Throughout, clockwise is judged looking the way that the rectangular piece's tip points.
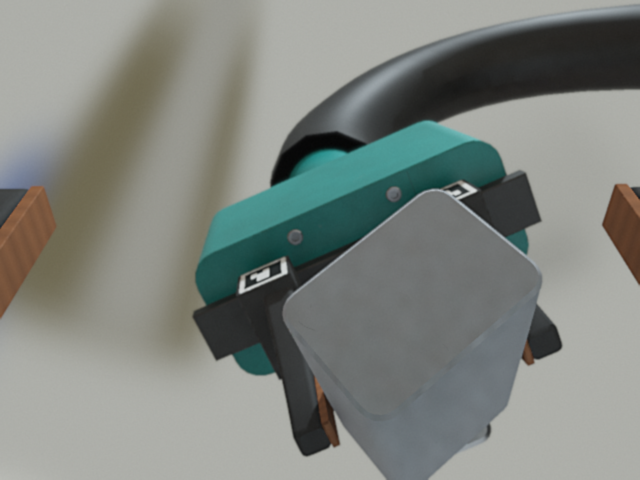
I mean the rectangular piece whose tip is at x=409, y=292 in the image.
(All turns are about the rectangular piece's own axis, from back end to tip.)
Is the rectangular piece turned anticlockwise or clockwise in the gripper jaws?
Clockwise

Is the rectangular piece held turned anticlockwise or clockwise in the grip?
Clockwise
